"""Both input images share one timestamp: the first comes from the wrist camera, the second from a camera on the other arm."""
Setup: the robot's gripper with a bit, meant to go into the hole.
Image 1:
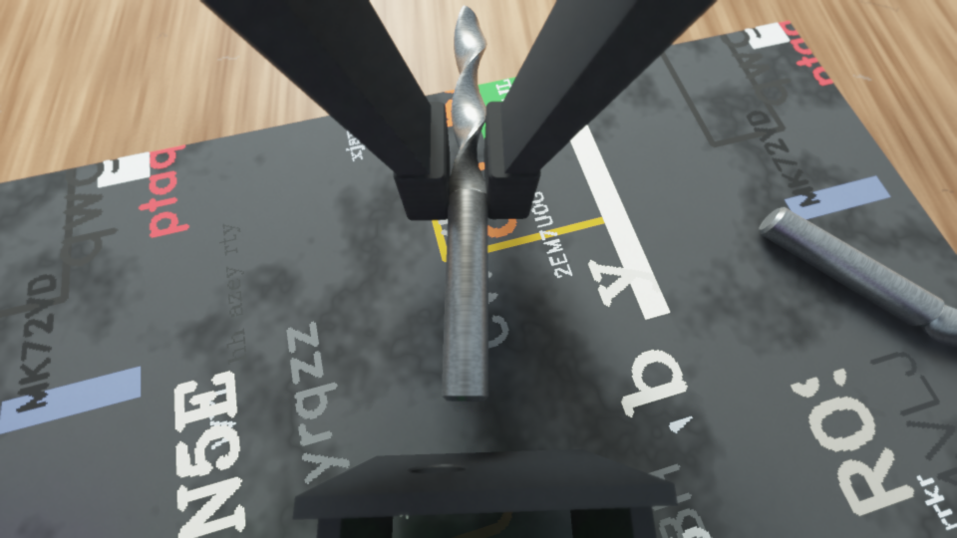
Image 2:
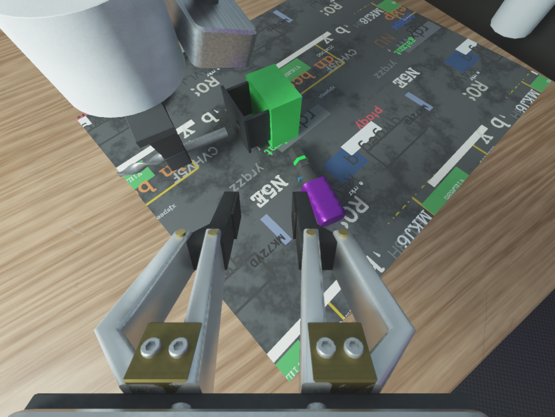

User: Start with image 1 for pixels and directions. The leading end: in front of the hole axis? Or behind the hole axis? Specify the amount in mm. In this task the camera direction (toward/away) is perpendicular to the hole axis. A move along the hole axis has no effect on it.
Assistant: Behind, 6.8 mm

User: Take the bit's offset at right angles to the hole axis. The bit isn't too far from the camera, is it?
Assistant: Yes, it is.

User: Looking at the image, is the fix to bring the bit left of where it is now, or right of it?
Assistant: The fix is to bring it left.

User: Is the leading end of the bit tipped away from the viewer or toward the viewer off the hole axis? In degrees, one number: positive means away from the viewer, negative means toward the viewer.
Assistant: 0

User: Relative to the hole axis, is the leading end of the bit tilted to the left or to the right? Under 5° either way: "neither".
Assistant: neither

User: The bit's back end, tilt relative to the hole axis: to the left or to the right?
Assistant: Right
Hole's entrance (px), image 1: [438, 468]
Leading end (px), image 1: [465, 401]
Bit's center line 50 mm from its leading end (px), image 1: [468, 187]
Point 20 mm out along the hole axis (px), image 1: [438, 354]
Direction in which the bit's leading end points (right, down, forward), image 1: [0.00, 0.95, -0.33]
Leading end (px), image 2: [227, 131]
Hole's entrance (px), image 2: [238, 125]
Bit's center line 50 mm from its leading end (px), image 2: [178, 151]
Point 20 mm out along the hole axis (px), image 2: [219, 133]
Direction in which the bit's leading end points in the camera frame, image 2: [0.89, -0.42, 0.19]
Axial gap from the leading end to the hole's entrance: 11.4 mm
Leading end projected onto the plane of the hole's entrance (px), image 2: [237, 127]
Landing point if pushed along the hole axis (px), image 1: [466, 462]
